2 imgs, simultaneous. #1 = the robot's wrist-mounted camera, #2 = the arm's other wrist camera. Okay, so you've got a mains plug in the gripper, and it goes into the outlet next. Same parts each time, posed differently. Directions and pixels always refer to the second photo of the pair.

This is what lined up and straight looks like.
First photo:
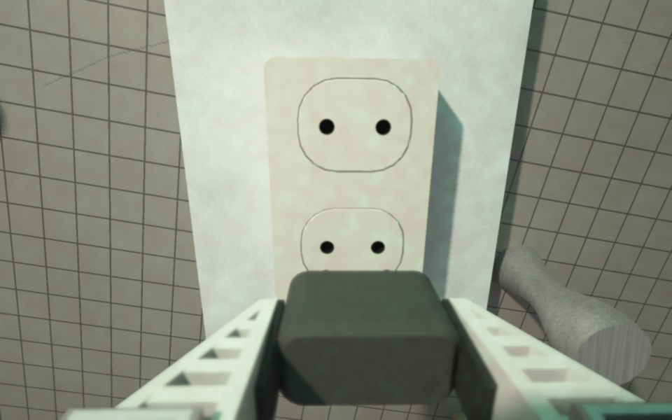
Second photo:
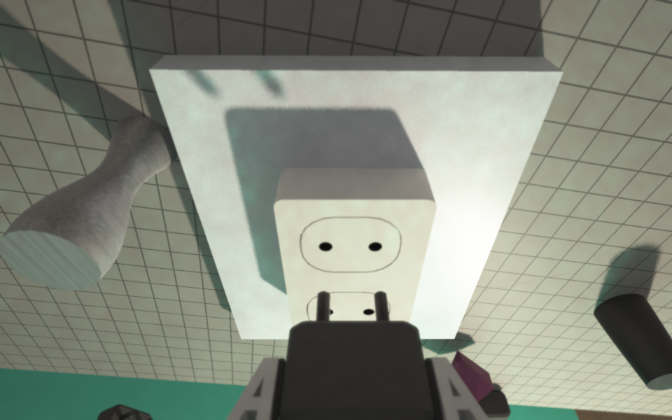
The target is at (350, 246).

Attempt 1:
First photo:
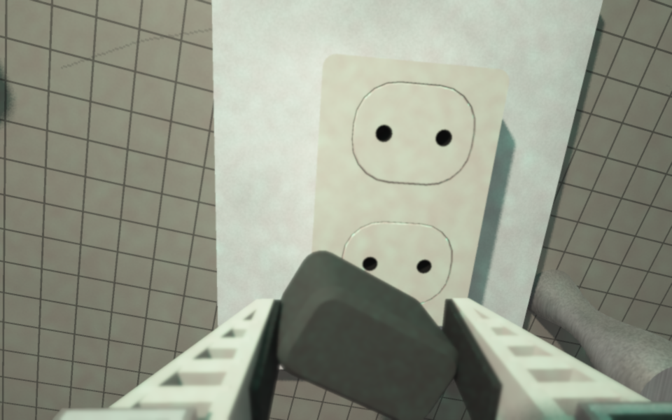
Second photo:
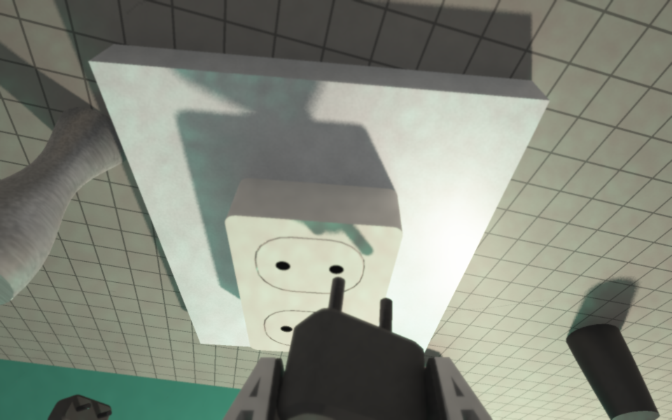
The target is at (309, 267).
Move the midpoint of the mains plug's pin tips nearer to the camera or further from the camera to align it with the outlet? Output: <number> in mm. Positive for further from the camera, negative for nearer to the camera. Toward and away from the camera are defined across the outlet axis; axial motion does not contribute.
1.9
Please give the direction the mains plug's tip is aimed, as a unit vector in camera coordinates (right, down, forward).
[0.11, -0.72, 0.68]
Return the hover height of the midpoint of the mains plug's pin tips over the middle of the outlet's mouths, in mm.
9.7 mm

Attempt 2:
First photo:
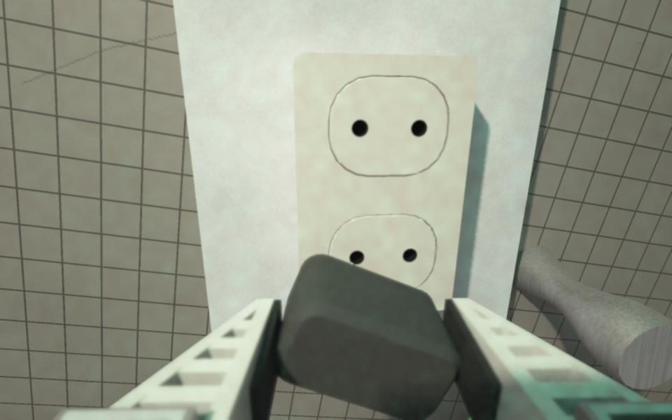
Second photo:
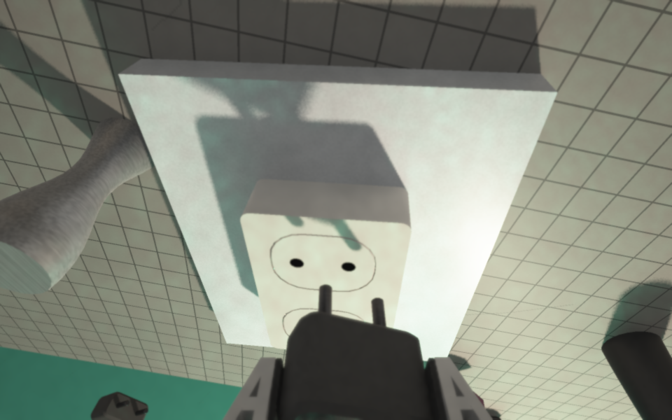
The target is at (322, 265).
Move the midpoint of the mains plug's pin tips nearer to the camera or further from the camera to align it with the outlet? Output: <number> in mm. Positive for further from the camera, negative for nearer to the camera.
1.3
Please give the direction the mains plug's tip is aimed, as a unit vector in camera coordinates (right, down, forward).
[-0.01, -0.65, 0.76]
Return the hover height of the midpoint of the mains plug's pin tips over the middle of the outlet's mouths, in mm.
11.9 mm

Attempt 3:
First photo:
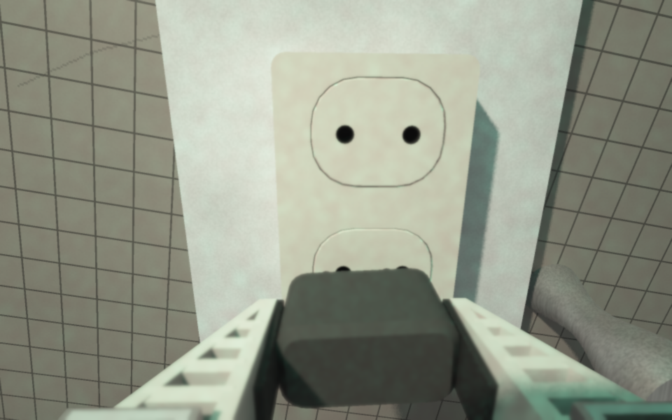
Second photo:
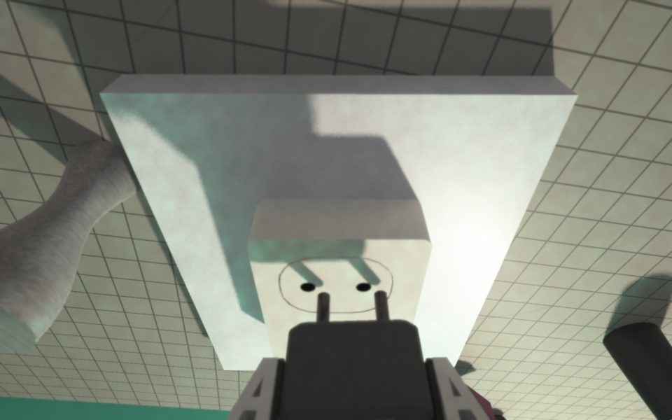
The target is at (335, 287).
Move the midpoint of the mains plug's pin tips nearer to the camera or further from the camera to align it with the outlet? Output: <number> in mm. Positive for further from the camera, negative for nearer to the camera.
-0.7
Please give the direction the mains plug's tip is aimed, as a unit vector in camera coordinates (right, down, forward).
[-0.01, -0.65, 0.76]
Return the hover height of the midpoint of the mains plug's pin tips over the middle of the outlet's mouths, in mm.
2.3 mm
